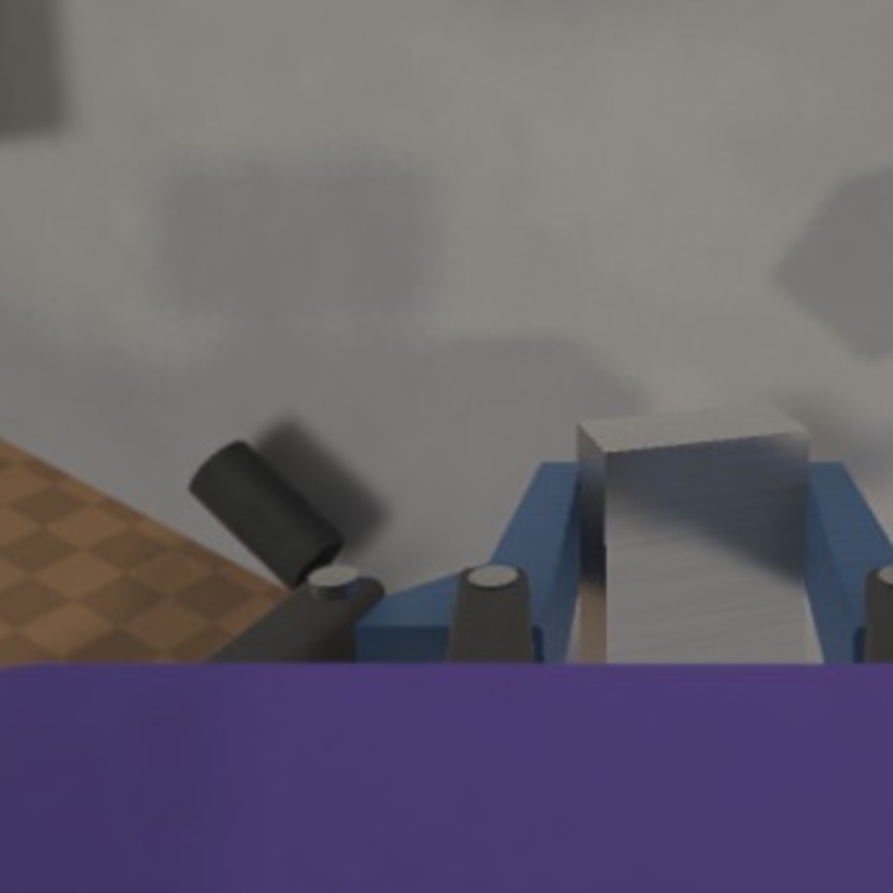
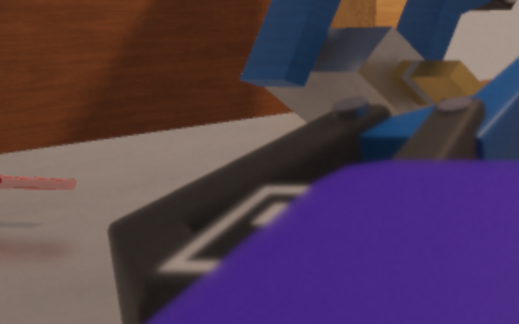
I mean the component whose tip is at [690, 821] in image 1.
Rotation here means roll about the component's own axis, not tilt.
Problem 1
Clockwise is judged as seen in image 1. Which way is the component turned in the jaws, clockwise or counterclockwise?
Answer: counterclockwise

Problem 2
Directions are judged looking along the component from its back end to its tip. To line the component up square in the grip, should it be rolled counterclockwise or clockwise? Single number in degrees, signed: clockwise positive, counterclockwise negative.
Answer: 19

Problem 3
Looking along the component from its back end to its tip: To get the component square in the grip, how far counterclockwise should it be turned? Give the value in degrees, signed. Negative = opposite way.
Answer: -19

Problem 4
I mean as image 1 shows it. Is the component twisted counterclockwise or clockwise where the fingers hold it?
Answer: counterclockwise
